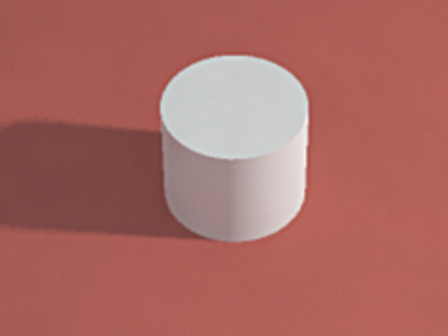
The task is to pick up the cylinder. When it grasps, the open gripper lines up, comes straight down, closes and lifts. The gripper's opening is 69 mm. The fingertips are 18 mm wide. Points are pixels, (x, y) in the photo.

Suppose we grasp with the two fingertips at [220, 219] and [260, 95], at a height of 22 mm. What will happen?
It's held firmly, and lifts cleanly.
